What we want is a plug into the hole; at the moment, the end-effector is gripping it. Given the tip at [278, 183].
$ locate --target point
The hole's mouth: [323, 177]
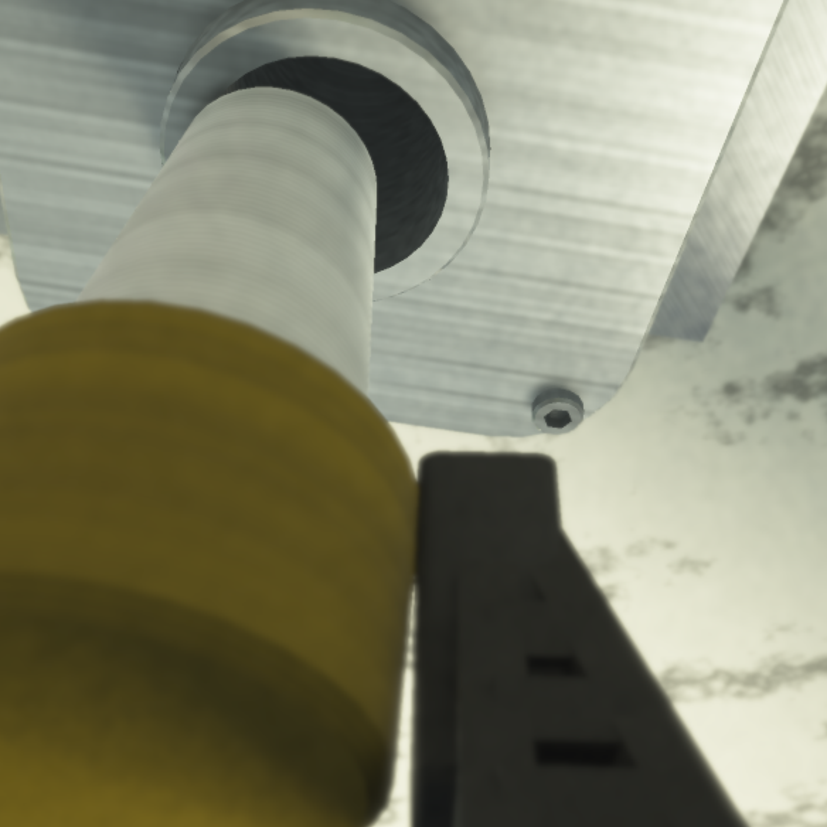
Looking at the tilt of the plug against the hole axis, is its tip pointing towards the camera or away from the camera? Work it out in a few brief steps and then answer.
Tip at [278, 183]
30 mm back along its center line: [180, 498]
If it were straight, that would be at [193, 512]
The difference has a component of 9.8 px towards the camera
At about 12.19 px/mm, that's 9.8 / 12.19 = 0.8 mm
Its tail end leans asin(0.8 / 30) = 2° that way, so its tip points away from the camera
=> Away
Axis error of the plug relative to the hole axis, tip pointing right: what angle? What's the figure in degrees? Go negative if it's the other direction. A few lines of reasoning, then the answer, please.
Tip at [278, 183]
30 mm back along its center line: [180, 498]
If it were straight, that would be at [193, 512]
The difference has a component of 15.6 px left
At about 20.14 px/mm, that's 15.6 / 20.14 = 0.8 mm
Its tail end leans asin(0.8 / 30) = 2° that way, so its tip points right
=> +2
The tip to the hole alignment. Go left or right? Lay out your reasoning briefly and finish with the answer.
Tip at [278, 183], hole at [323, 177]
Gap along the axis ≈ 1.3 mm
Pushed straight in, it lands at [280, 173]
Its miss has a component of 43.2 px left
Scale that way ≈ 14.32 px/mm
Offset = 43.2 / 14.32 = 3.0 mm
=> Right
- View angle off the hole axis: 33°
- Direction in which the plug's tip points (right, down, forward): [0.08, -0.73, 0.67]
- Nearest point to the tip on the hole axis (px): [321, 188]
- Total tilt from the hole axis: 2°
